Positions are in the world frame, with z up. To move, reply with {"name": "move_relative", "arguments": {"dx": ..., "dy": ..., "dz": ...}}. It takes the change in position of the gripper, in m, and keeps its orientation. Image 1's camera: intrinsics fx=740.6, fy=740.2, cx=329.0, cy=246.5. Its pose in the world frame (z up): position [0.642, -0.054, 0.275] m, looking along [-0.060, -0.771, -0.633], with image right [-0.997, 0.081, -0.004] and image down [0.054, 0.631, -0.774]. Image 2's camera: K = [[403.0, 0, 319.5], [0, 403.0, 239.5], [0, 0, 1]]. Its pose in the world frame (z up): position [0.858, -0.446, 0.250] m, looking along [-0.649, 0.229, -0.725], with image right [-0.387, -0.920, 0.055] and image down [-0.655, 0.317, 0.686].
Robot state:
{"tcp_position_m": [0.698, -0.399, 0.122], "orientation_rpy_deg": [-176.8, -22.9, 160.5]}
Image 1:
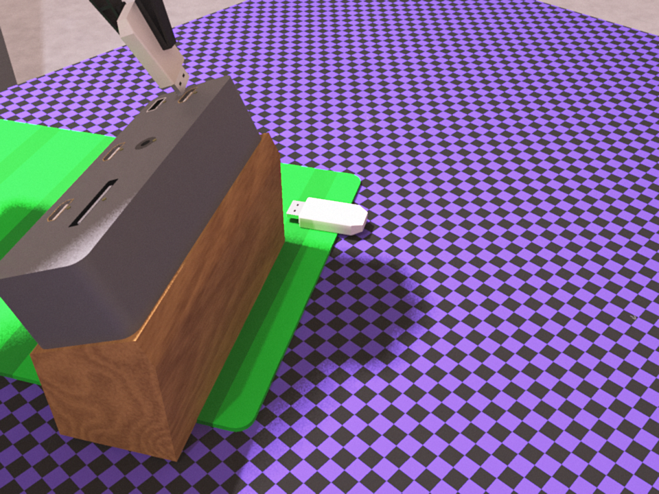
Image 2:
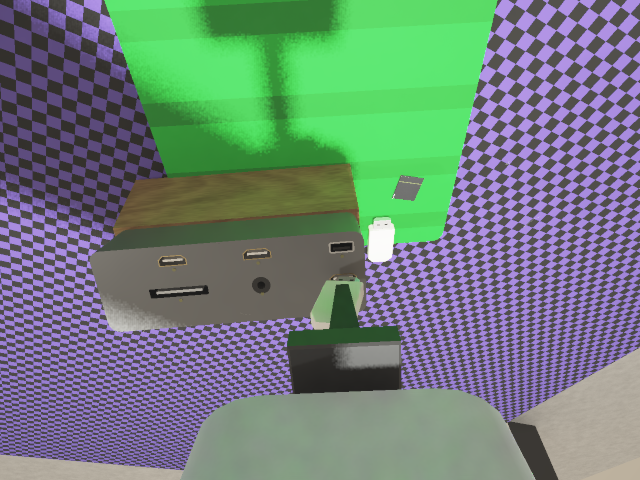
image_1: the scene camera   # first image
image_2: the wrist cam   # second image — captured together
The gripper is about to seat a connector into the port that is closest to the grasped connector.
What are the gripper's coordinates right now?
[0.698, -0.399, 0.122]
